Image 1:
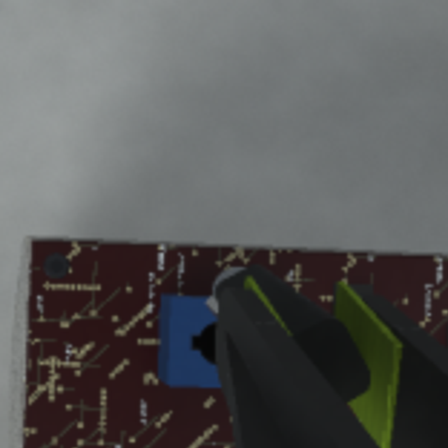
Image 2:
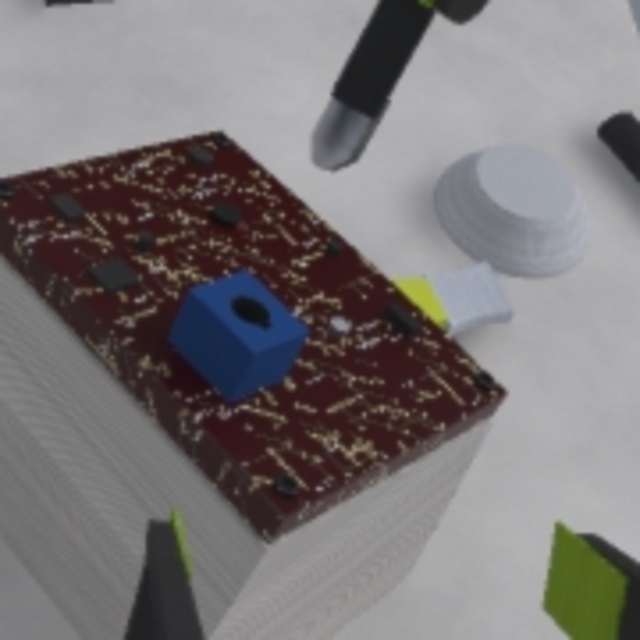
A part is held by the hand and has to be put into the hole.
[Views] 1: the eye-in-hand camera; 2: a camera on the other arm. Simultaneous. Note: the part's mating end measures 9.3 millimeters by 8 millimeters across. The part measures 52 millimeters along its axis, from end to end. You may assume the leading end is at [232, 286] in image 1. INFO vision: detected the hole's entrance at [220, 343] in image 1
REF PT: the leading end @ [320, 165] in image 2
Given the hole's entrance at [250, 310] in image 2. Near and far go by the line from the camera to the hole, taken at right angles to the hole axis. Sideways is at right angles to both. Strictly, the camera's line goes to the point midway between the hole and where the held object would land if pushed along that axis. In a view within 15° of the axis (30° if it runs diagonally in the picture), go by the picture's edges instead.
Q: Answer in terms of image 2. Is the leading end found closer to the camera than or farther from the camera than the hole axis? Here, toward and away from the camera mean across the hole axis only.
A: Closer
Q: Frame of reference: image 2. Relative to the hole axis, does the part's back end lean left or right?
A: Right
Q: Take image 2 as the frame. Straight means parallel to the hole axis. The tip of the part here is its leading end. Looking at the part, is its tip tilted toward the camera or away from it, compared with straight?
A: toward
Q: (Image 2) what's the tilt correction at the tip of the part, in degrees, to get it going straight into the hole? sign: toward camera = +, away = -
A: -8.1°
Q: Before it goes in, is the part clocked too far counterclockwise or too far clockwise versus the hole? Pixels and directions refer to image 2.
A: counterclockwise
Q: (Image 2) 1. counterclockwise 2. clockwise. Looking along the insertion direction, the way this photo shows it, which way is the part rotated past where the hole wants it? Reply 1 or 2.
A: 1
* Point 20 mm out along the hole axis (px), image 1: [241, 352]
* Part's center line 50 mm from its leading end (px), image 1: [319, 362]
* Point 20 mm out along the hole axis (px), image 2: [286, 236]
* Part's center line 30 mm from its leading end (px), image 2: [400, 18]
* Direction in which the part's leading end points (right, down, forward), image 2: [-0.34, 0.72, 0.61]
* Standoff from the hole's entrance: 45.2 mm
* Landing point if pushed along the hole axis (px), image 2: [231, 348]
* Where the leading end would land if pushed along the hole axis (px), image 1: [186, 279]
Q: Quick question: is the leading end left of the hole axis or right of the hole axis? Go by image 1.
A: Left
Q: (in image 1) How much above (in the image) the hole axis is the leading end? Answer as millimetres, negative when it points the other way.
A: 12.9
